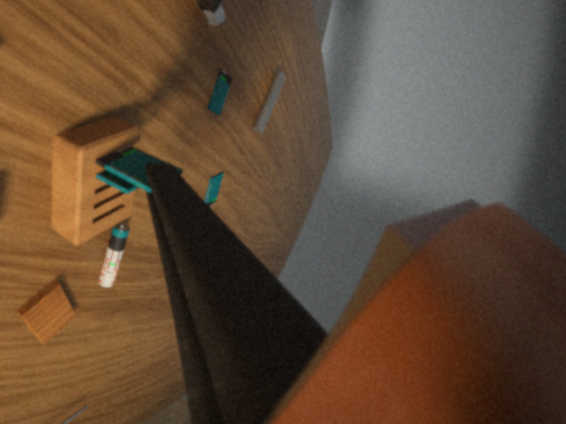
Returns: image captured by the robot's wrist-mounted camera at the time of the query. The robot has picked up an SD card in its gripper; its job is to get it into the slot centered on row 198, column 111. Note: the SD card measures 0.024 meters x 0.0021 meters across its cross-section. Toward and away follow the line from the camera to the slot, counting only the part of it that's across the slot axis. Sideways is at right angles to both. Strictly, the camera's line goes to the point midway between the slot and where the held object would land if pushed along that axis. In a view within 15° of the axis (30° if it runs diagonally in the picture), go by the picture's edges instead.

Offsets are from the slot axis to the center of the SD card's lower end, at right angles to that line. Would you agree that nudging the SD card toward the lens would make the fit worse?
Yes
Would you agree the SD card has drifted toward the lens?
Yes
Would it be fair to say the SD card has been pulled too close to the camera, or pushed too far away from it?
pulled
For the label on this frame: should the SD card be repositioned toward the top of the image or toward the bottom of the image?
Bottom
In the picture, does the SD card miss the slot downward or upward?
It misses upward in the picture.
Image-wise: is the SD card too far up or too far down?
Too far up
